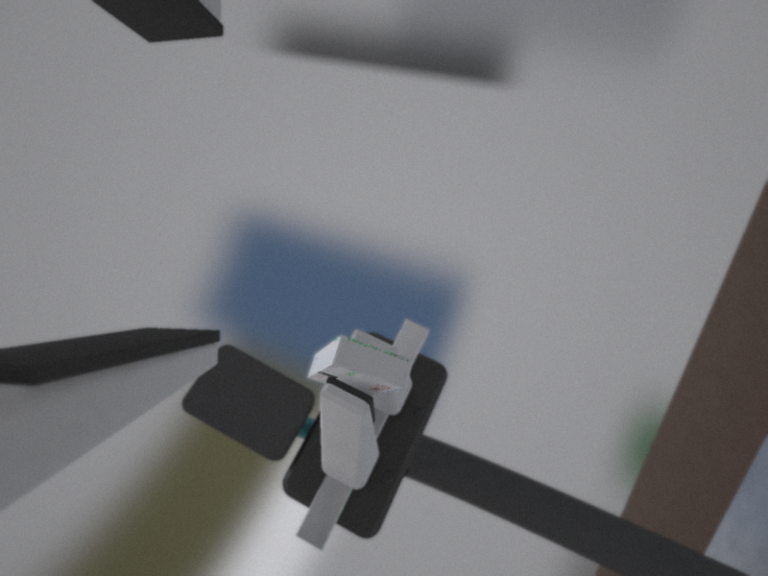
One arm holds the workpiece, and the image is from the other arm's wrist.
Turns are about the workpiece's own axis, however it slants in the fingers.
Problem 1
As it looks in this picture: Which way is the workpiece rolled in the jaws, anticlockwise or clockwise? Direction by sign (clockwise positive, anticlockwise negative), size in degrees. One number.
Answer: -12
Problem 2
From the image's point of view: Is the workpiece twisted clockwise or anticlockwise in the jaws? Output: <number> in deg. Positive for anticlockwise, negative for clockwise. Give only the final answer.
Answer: 12
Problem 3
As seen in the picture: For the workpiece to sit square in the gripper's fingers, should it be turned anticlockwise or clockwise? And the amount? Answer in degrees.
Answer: clockwise, 12°
